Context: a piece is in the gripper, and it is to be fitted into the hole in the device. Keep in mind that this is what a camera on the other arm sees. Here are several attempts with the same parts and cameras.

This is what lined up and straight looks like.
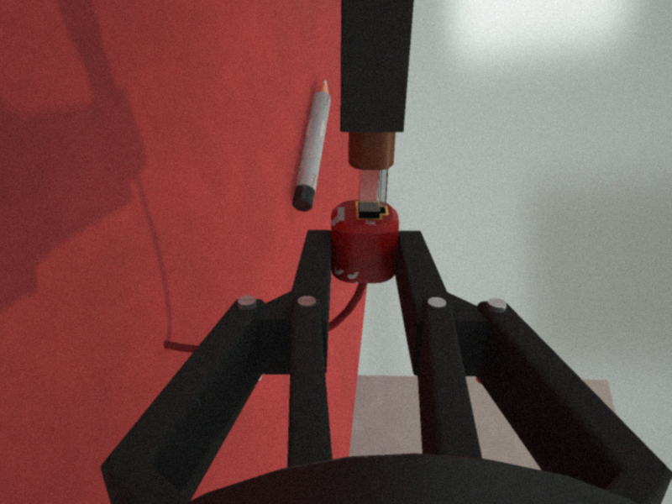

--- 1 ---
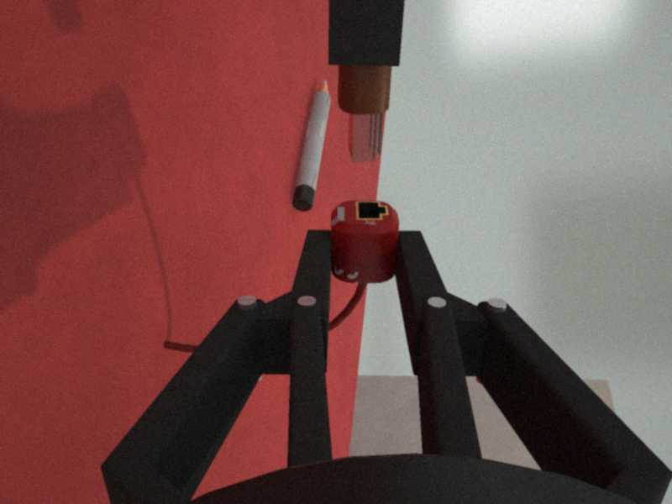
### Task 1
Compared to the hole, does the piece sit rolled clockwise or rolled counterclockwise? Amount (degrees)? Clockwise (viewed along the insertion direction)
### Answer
Counterclockwise, 6°
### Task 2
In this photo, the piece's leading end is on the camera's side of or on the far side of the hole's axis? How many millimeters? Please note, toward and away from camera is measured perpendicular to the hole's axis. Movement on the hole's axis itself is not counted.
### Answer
Camera's side, 5.0 mm
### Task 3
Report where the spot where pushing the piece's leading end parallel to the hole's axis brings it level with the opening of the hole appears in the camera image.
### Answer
(359, 216)

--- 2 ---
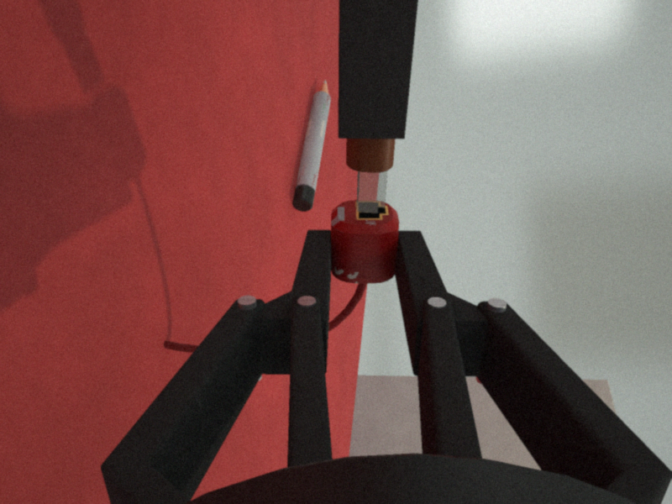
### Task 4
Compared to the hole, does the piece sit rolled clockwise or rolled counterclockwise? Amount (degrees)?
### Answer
Clockwise, 5°
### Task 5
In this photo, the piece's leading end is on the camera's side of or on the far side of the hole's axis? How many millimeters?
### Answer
Camera's side, 4.6 mm
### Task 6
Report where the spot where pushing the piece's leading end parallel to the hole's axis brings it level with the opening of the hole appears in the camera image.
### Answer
(367, 216)

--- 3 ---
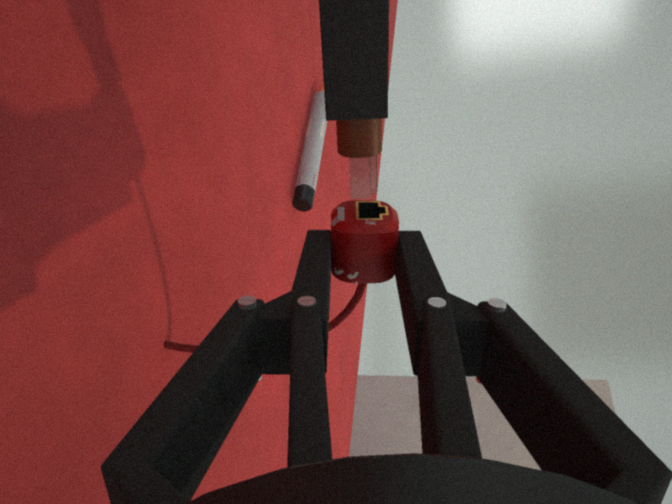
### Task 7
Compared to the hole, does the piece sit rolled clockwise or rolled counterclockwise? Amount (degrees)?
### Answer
0°
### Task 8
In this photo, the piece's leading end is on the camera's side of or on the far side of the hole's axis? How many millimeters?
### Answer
Far side, 4.7 mm
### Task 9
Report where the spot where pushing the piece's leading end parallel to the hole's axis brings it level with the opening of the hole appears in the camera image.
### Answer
(360, 203)

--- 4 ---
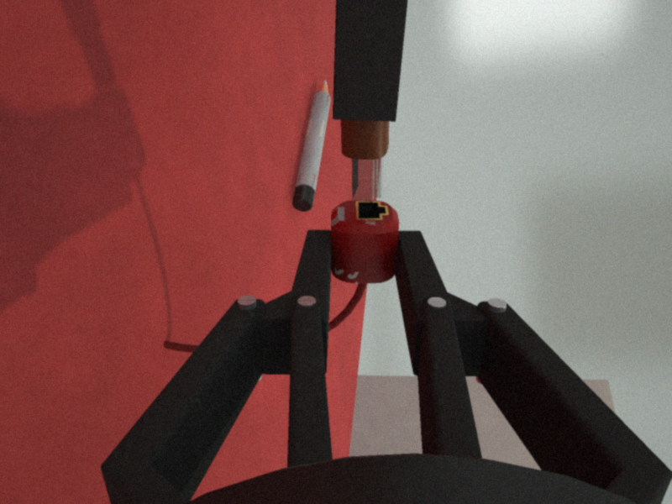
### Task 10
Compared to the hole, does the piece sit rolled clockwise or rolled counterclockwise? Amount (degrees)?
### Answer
Clockwise, 11°
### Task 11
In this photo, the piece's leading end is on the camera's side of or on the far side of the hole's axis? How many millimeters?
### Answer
Far side, 1.9 mm
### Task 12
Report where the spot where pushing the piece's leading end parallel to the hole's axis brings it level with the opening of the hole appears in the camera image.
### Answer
(364, 207)

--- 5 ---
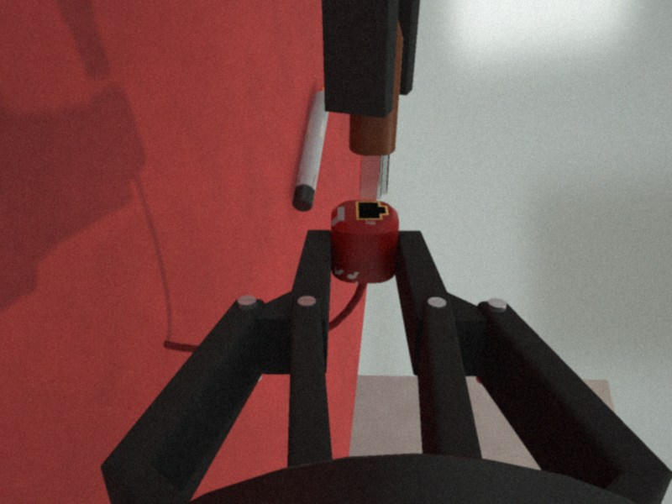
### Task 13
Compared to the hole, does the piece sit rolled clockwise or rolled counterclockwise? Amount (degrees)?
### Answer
0°
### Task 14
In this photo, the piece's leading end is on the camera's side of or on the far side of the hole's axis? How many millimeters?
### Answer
0.0 mm
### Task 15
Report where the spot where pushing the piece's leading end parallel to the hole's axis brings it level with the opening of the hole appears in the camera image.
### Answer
(369, 210)

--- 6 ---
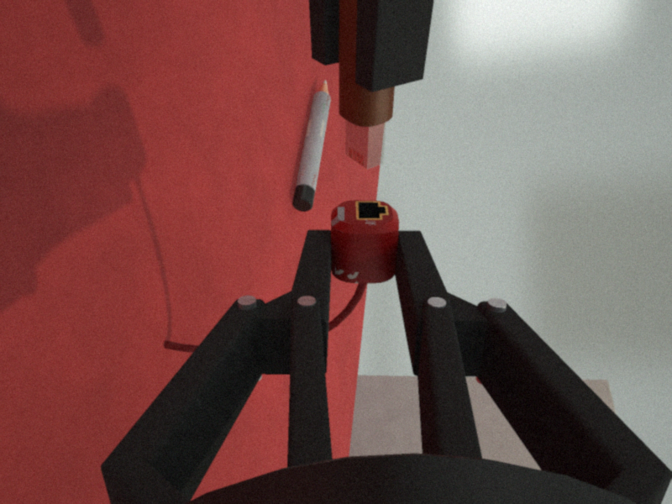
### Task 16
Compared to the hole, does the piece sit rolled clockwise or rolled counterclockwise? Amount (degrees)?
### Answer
Counterclockwise, 36°
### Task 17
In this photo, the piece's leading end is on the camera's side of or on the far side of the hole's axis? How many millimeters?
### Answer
Far side, 3.8 mm
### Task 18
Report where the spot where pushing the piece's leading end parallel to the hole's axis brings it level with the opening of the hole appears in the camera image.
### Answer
(362, 204)

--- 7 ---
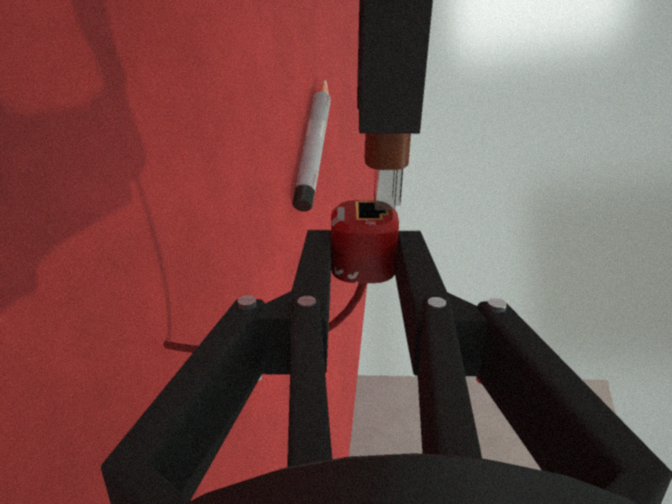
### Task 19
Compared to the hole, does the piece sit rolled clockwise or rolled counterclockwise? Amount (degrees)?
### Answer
0°
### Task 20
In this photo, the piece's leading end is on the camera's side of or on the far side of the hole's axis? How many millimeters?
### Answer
Far side, 5.7 mm
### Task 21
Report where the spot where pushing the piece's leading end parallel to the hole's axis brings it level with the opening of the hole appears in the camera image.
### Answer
(383, 203)
